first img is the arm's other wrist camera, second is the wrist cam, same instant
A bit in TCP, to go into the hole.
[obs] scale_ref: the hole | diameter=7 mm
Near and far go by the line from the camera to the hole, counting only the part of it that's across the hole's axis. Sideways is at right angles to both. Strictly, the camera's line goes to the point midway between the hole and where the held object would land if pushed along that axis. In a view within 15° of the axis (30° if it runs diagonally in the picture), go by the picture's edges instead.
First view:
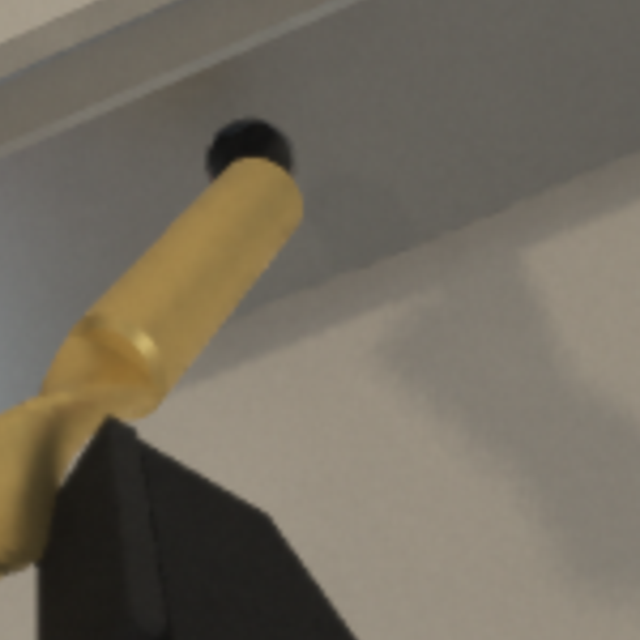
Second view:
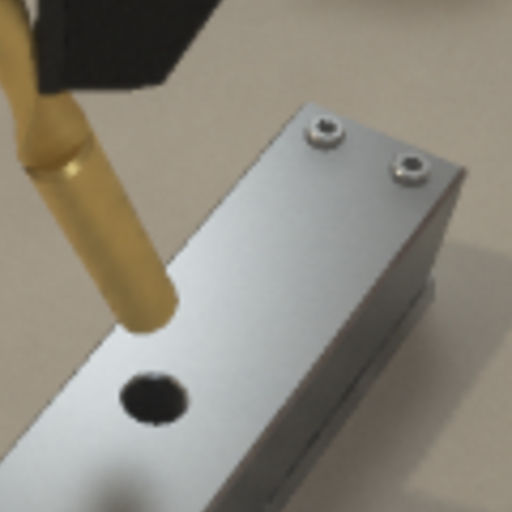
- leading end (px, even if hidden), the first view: [262, 196]
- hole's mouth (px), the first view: [250, 161]
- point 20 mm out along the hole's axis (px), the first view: [296, 265]
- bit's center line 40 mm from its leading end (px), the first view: [27, 466]
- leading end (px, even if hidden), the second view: [148, 308]
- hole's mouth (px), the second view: [154, 398]
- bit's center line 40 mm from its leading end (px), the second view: [8, 61]
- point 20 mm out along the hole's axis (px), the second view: [177, 257]
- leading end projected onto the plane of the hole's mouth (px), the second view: [136, 390]
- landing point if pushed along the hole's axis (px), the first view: [238, 140]
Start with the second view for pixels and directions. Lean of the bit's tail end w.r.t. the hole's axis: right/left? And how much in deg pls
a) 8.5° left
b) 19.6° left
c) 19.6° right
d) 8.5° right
b
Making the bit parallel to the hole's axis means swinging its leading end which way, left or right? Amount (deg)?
left, 19.6°
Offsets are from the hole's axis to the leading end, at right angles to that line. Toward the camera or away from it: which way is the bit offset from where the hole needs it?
Away
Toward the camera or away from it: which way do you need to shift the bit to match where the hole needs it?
Toward
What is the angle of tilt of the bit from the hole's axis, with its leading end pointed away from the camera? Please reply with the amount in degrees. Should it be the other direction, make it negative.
+19.2
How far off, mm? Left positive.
2.1 mm
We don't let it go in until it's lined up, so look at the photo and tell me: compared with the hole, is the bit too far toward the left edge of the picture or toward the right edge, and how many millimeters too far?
Toward the left edge, 2.1 mm
